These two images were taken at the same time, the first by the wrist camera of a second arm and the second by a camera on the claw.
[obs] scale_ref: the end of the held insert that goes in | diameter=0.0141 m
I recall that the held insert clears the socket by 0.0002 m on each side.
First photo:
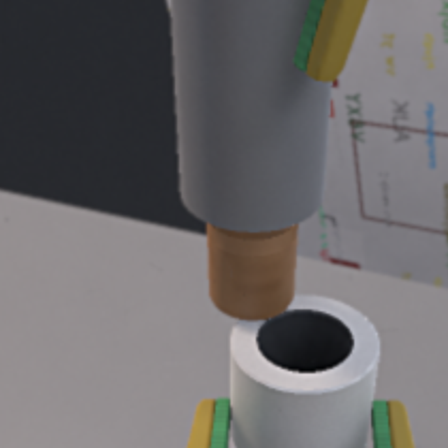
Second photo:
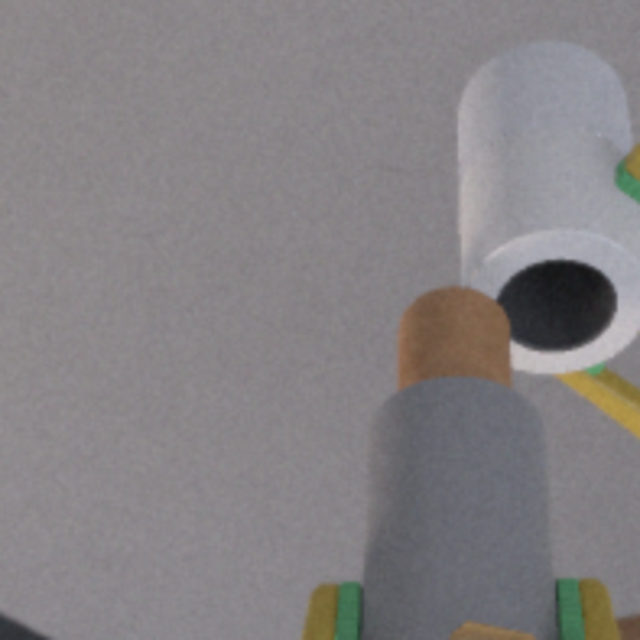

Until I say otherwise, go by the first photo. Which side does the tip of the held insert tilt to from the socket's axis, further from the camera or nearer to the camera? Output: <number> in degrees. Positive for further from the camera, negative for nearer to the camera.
0

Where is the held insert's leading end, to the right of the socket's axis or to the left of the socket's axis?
Left

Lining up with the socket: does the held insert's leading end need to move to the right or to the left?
Right

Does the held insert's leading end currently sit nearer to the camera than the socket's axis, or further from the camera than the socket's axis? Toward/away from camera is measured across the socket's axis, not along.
Further

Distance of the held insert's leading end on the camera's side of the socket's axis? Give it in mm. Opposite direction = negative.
-9.7
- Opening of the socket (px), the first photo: [305, 340]
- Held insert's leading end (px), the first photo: [251, 294]
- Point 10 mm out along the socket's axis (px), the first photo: [308, 289]
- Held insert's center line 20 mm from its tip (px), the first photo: [252, 187]
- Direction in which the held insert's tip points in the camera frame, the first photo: [-0.01, 0.67, 0.74]
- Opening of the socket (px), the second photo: [556, 307]
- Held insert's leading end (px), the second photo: [454, 327]
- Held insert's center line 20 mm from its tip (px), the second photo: [456, 444]
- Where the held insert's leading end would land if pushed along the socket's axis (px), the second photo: [454, 321]
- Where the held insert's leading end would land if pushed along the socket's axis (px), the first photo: [251, 300]
